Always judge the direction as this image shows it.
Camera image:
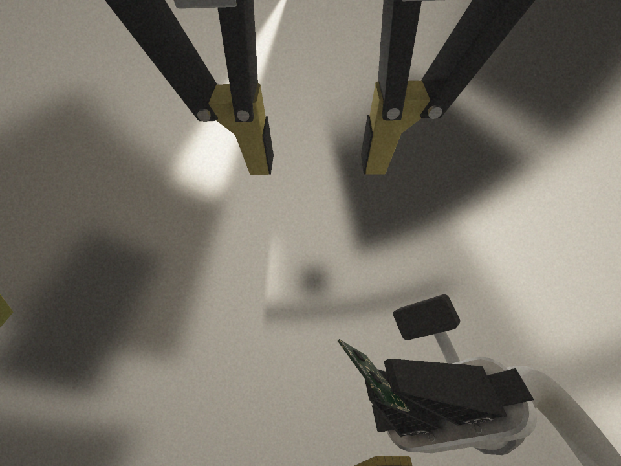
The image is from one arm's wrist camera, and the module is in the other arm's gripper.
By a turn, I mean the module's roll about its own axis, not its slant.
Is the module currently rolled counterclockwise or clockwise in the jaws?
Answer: counterclockwise
